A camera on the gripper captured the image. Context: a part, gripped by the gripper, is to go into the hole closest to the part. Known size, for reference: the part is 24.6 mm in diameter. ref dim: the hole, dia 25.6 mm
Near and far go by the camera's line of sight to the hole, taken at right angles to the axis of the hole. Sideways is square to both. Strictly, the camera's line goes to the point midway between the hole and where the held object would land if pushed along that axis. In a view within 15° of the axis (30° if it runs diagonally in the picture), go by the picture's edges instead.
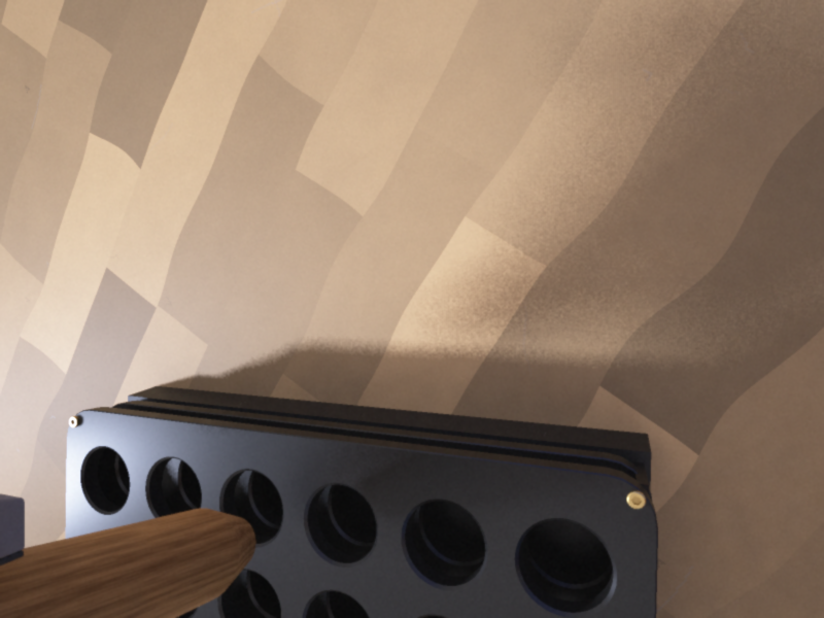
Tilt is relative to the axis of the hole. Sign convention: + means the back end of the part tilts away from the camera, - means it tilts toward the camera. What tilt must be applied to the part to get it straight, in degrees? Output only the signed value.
+7
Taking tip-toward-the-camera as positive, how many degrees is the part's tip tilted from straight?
-7 degrees
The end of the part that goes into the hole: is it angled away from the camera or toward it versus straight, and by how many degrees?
Away from the camera, 7°
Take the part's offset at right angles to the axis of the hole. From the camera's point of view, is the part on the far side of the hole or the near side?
The near side
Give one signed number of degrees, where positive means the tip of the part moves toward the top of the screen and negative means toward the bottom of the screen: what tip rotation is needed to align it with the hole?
9
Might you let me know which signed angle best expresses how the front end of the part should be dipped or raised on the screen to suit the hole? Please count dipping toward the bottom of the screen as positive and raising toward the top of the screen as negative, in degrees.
-9°
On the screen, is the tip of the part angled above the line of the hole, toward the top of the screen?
No
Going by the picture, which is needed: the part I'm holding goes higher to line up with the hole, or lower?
higher
